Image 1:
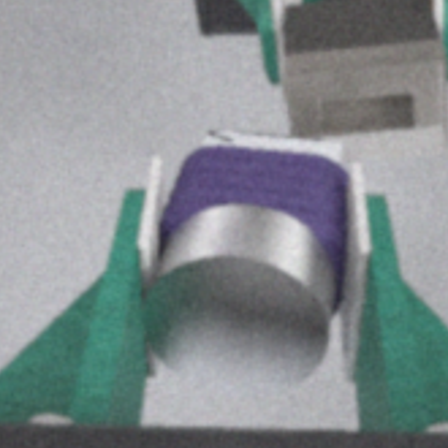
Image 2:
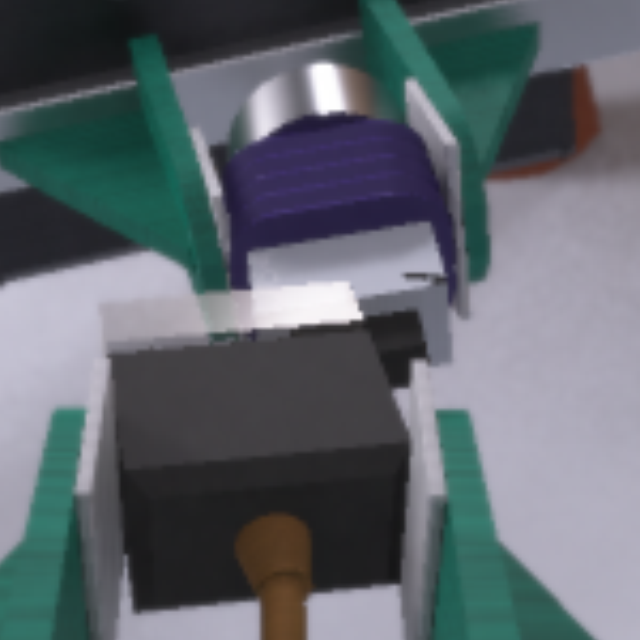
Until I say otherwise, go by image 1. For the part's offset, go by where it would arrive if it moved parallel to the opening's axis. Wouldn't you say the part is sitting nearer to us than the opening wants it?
No

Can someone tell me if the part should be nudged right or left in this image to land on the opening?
It should be nudged right.

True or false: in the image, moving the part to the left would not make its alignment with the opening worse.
False

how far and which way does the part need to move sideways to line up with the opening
14.2 mm right

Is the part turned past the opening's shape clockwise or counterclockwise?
clockwise

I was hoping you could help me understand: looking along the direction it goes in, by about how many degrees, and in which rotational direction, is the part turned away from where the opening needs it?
9° clockwise

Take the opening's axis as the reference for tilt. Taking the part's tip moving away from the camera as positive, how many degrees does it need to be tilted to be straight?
-4°

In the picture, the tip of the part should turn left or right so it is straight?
left

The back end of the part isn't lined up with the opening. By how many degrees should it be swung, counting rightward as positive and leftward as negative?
+5°

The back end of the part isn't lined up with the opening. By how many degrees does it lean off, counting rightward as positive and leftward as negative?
-5°
